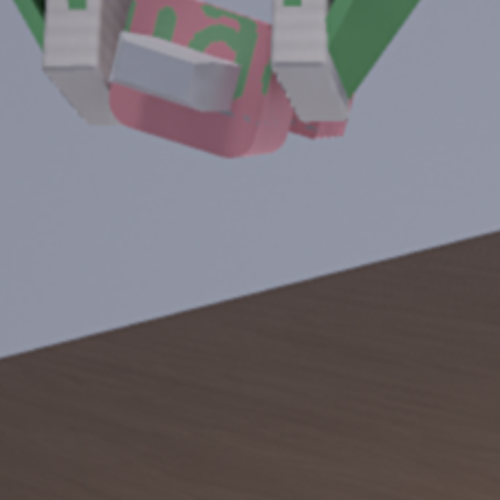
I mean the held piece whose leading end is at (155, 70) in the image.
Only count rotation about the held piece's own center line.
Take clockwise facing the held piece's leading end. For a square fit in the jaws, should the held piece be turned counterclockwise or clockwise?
Counterclockwise
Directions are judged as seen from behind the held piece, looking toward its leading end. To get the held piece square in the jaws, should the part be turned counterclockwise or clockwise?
Clockwise
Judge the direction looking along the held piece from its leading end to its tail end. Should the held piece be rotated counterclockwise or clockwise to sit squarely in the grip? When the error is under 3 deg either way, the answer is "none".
Counterclockwise
